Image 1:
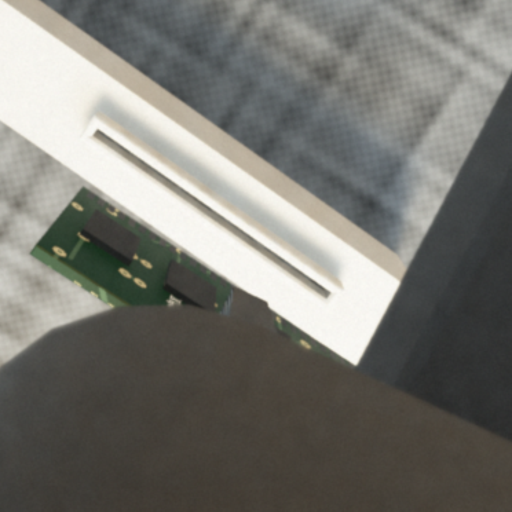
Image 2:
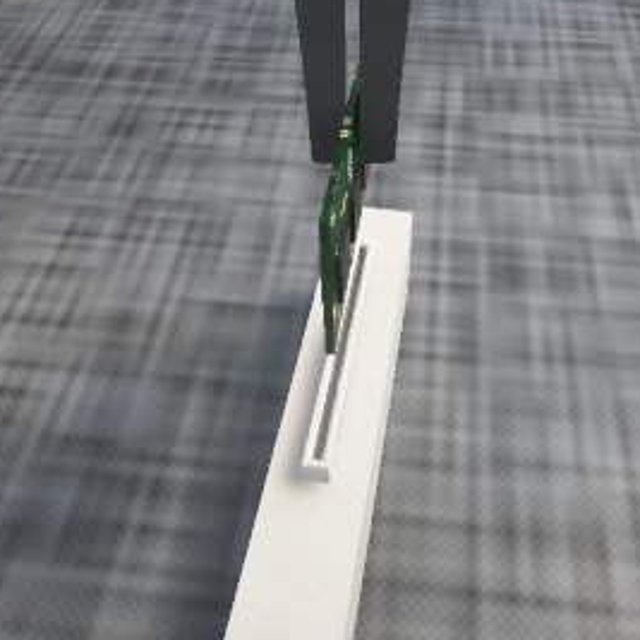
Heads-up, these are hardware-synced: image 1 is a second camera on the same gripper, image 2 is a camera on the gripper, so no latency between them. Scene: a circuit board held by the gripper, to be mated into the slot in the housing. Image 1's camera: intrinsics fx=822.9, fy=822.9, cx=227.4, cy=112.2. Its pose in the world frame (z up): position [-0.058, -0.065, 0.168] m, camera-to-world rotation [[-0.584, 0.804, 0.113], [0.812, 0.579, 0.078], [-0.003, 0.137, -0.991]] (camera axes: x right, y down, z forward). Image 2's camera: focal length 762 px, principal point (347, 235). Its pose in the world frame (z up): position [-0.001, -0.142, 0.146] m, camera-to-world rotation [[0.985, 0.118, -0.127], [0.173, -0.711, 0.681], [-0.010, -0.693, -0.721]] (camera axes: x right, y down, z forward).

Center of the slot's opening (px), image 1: (213, 215)
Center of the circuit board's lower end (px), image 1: (226, 285)
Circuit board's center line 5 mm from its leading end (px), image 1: (225, 295)
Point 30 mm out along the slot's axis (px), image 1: (209, 262)
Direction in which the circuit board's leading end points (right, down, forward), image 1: [0.01, -0.13, 0.99]
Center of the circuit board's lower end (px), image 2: (353, 235)
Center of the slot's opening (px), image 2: (342, 339)
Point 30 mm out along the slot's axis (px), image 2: (340, 247)
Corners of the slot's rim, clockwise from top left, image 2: (359, 246), (366, 247), (321, 456), (312, 454)
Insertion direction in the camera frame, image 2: [0.01, 0.69, 0.72]
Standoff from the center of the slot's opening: 28.8 mm
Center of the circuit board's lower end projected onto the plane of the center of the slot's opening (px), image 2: (354, 323)
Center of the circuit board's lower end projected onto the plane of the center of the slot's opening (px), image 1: (226, 235)

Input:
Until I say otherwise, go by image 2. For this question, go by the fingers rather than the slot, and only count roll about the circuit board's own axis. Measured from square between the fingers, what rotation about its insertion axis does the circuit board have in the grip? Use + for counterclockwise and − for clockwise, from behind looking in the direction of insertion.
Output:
-8.4°

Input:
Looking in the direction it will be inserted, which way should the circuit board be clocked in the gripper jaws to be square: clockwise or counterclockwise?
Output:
Counterclockwise

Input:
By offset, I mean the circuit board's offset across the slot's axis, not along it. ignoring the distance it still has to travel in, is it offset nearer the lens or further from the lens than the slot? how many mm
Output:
further from the lens, 4.2 mm

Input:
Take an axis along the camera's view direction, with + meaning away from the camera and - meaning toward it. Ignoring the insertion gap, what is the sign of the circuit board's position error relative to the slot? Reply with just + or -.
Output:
+

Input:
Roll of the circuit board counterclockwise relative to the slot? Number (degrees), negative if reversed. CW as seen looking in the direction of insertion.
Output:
1.6

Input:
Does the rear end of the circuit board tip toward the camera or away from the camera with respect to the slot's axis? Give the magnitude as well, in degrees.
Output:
Toward, 0.2°

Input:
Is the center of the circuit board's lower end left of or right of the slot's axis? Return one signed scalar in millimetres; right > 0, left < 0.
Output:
2.7

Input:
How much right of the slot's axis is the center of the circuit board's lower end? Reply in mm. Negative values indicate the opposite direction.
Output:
2.7
